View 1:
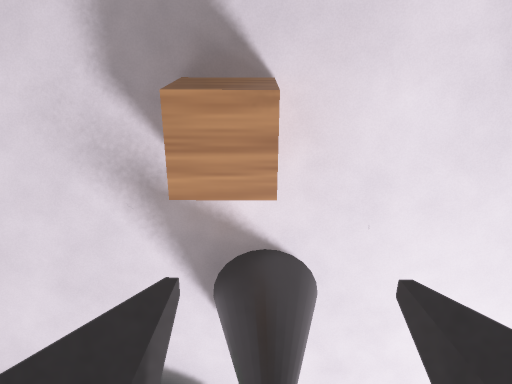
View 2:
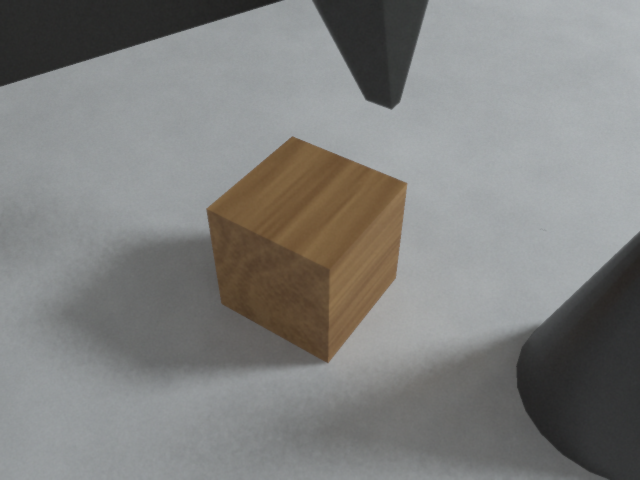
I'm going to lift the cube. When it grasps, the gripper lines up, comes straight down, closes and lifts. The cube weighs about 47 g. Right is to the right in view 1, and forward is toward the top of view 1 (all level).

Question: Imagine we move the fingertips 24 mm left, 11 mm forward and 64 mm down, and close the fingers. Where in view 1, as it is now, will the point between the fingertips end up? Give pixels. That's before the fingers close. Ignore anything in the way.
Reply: (222, 175)

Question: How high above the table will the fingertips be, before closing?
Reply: 26 mm

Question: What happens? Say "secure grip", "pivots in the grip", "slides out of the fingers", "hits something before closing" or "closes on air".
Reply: secure grip

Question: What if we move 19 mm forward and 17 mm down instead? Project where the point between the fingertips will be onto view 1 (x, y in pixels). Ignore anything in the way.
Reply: (286, 204)

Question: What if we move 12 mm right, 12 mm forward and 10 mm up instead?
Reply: (341, 270)

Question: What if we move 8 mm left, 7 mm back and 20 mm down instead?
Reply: (259, 268)

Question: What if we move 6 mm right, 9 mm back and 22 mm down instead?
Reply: (299, 268)

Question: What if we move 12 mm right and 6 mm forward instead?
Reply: (330, 268)

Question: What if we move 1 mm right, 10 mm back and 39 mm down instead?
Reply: (281, 248)

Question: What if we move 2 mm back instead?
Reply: (288, 291)
